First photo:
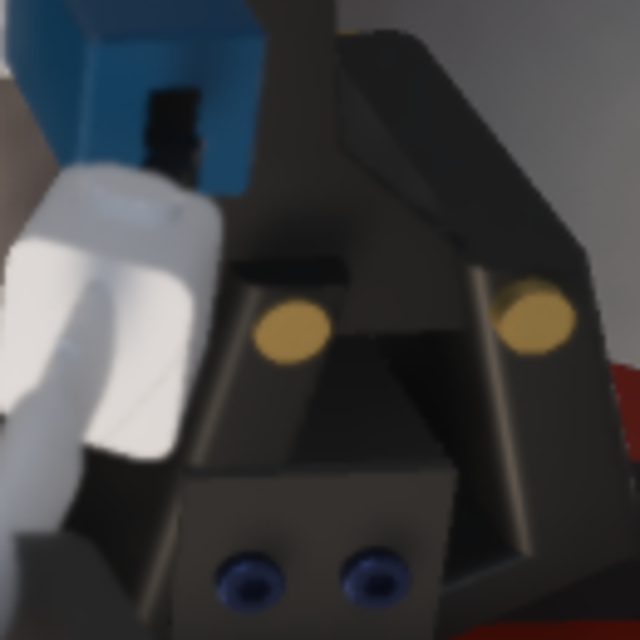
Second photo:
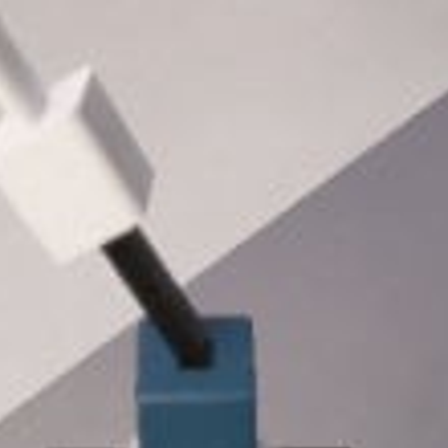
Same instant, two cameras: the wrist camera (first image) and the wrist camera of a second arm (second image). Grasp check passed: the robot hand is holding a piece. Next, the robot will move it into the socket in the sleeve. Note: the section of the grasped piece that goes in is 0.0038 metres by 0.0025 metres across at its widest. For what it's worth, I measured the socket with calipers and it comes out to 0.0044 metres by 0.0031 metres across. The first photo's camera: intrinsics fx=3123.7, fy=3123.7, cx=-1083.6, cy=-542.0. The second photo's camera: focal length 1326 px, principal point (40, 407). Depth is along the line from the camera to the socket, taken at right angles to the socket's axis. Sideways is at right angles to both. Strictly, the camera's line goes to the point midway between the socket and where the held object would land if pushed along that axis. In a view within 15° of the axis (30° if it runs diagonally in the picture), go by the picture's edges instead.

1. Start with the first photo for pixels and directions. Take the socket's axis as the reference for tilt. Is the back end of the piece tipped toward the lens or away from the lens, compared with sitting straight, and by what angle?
Toward the lens, 23°
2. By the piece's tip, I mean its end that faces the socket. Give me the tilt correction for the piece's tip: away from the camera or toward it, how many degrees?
Toward the camera, 23°
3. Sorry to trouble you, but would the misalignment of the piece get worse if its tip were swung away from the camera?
Yes
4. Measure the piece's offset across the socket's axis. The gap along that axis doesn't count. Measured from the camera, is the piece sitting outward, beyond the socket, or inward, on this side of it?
Outward
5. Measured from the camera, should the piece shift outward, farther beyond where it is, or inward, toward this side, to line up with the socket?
Inward
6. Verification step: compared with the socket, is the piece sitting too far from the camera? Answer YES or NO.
YES
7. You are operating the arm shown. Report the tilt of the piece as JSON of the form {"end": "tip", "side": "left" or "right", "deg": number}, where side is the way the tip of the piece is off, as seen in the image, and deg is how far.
{"end": "tip", "side": "right", "deg": 21}
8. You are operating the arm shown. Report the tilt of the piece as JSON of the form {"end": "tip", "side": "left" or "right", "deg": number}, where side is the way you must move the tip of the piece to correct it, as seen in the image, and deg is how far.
{"end": "tip", "side": "left", "deg": 21}
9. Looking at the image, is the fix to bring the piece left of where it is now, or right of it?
The fix is to bring it right.
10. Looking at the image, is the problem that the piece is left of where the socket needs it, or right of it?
It's left of it.
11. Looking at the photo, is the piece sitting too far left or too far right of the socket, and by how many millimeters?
Too far left, 0.9 mm
